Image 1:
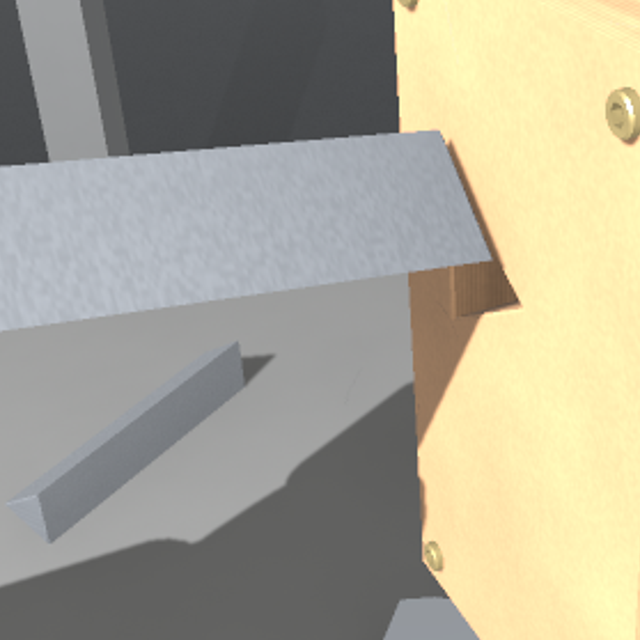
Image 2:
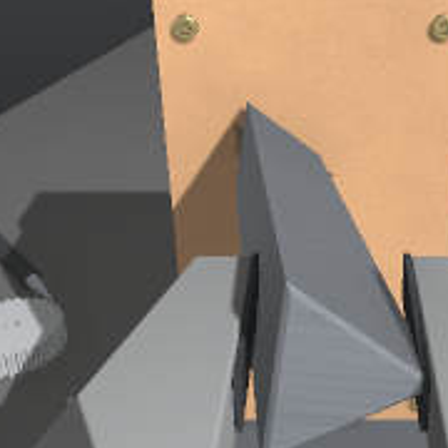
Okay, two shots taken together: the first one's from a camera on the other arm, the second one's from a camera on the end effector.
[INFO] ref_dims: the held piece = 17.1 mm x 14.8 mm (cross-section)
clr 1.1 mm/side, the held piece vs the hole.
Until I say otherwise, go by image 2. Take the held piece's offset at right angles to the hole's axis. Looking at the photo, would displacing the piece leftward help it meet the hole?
No

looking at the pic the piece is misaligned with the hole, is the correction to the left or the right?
to the right

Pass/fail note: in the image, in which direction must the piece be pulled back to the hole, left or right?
Right

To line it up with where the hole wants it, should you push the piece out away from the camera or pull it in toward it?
Push out

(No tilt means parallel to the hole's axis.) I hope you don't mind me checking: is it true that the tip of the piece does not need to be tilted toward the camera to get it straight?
No

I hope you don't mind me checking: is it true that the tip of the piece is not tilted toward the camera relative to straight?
Yes

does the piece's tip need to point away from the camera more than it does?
no

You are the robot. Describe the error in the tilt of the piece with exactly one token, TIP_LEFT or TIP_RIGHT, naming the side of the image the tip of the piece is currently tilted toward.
TIP_LEFT

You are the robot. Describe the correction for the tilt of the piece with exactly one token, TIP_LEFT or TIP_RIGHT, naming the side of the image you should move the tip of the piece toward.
TIP_RIGHT

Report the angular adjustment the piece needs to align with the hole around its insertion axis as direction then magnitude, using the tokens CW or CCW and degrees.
CCW 9
